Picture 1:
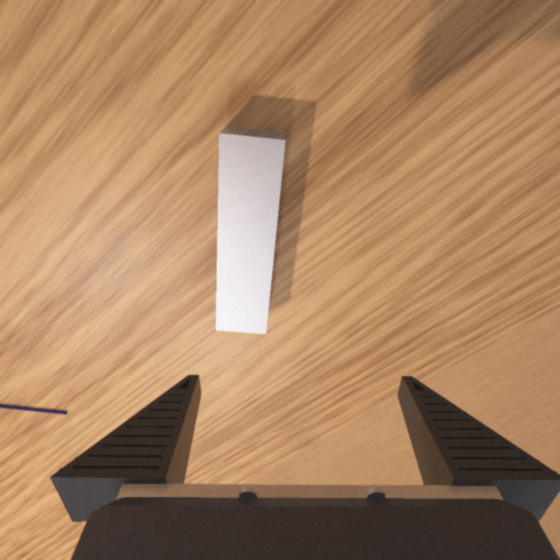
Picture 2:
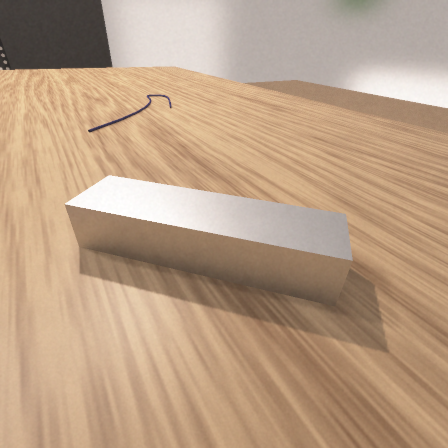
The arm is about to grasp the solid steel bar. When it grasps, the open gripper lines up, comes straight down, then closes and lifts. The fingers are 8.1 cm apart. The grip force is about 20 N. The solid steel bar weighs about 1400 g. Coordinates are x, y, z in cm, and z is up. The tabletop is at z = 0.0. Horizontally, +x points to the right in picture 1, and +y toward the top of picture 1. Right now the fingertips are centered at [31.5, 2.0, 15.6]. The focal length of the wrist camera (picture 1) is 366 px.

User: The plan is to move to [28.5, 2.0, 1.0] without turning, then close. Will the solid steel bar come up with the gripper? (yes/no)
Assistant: yes

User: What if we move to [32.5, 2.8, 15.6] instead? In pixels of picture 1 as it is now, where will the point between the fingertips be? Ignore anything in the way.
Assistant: [325, 371]

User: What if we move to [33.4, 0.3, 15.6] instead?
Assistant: [342, 414]
